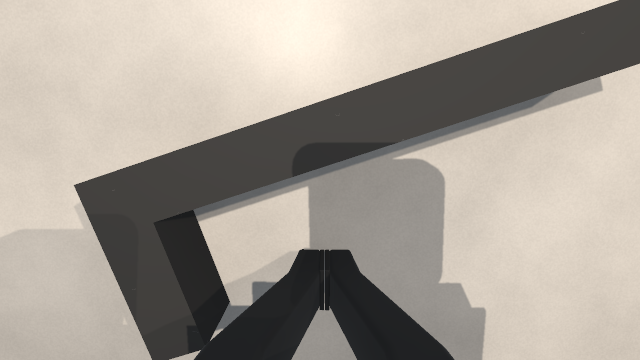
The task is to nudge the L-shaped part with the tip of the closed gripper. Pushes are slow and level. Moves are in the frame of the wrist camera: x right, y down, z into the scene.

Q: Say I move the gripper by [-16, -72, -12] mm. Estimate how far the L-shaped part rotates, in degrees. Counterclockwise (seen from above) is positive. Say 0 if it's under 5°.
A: -18

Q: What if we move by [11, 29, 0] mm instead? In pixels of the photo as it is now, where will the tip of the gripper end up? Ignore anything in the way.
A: [356, 351]
